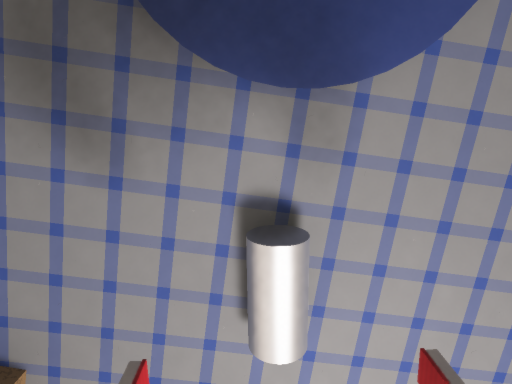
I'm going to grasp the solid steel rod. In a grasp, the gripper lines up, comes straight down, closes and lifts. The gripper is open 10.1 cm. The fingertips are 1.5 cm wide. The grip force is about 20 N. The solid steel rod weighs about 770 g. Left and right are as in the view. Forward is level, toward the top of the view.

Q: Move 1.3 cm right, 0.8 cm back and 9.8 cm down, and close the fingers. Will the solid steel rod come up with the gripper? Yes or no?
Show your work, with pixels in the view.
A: Open fingertips: [212, 275] and [364, 269]
Their height above the table: 1.5 cm
Way in: clear.
The fingers overlap it by 2.5 cm from their tips.
Width at the pads: 4.0 cm
Once gripped, the pads press on it head-on.
Weight: about 770 g
Center of mass: [277, 291], 1.1 cm horizontally from the middle of where it's gripped
The pads can hold that.
Answer: Yes

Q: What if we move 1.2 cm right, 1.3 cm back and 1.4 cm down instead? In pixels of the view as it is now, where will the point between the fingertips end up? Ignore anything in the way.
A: [307, 371]

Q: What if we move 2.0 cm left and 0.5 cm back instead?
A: [229, 382]

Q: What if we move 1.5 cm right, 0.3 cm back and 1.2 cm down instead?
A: [316, 354]

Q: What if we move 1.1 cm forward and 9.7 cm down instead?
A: [269, 245]

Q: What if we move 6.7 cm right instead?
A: [461, 367]
